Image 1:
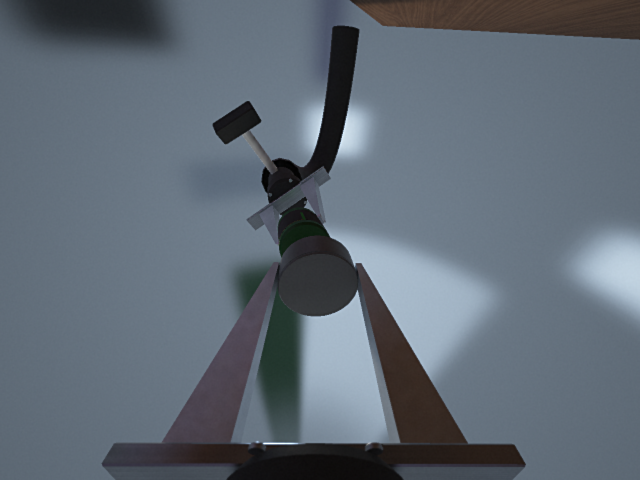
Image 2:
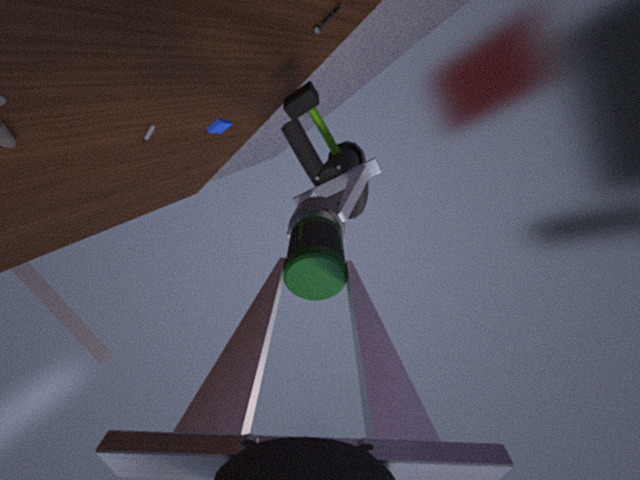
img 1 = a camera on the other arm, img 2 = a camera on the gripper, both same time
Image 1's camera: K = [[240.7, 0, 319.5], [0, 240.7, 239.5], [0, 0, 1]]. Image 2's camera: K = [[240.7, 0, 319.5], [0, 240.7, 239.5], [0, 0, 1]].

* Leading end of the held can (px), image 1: x=306, y=248
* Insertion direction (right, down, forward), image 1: [0.08, 0.47, -0.88]
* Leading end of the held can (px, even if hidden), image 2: x=316, y=237
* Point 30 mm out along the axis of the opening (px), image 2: x=310, y=248
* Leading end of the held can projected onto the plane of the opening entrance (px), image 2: x=319, y=225
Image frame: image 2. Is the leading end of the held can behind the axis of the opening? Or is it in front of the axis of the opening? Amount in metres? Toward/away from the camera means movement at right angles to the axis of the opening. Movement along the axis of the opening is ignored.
In front, 0.0085 m
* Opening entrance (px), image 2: x=315, y=232
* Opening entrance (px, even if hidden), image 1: x=316, y=267
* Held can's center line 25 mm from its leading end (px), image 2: x=315, y=254
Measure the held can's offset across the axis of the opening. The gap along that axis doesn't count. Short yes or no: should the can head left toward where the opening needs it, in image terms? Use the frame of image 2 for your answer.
Yes
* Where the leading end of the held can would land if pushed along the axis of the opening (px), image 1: x=307, y=262
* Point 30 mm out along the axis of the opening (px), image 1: x=313, y=248
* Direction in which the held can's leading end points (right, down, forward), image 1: [0.19, 0.36, -0.91]
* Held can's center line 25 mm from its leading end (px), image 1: x=302, y=237
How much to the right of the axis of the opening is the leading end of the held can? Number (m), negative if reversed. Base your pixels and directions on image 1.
-0.0068
